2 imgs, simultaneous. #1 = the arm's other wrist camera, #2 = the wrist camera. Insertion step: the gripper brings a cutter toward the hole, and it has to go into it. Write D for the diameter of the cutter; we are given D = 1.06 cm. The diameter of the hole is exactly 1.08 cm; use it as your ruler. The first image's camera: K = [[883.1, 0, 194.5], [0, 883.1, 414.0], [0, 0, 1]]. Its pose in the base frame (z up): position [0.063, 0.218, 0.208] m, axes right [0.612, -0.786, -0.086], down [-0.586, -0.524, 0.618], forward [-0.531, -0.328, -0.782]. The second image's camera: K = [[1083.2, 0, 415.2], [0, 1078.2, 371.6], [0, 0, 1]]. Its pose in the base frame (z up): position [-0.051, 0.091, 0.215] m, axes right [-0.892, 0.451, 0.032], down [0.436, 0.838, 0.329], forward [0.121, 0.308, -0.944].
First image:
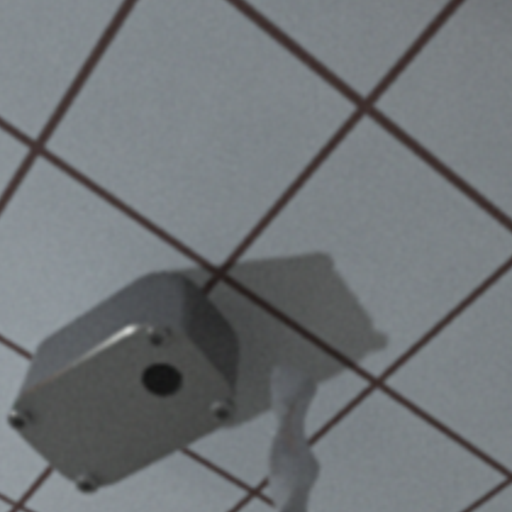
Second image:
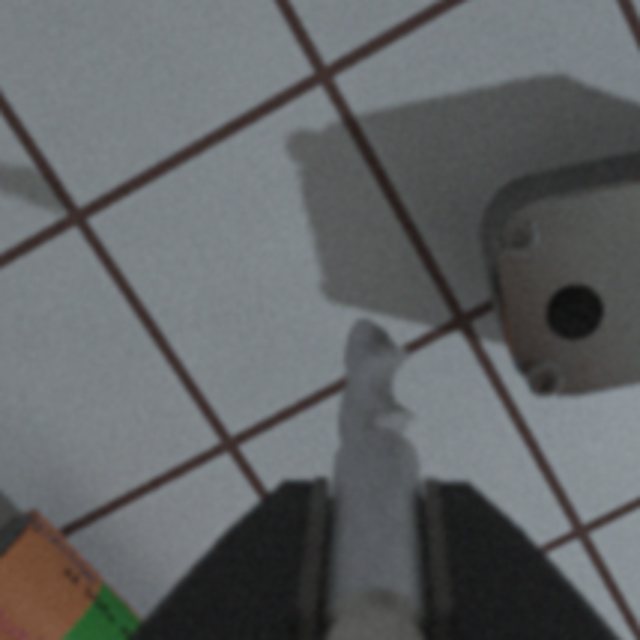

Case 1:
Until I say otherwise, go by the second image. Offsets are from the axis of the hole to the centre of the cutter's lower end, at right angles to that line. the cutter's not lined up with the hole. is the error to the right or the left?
to the left
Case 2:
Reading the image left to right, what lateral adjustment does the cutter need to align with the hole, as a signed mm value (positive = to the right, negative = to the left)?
+34.2 mm
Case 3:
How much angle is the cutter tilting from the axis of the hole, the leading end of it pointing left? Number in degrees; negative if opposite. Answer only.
0
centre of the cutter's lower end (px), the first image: [293, 377]
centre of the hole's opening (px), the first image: [162, 380]
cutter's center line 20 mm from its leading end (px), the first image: [293, 433]
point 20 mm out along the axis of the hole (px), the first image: [152, 429]
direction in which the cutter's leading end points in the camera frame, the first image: [0.08, -0.62, 0.78]
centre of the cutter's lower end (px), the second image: [377, 343]
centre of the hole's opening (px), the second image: [574, 312]
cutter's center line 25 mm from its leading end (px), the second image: [377, 395]
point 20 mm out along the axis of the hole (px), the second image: [595, 345]
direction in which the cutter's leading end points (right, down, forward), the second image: [-0.03, -0.33, 0.94]
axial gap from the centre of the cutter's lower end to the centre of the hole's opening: 17.3 mm
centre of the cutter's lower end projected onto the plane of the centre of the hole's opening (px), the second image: [377, 314]
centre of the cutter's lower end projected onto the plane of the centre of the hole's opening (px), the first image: [293, 335]
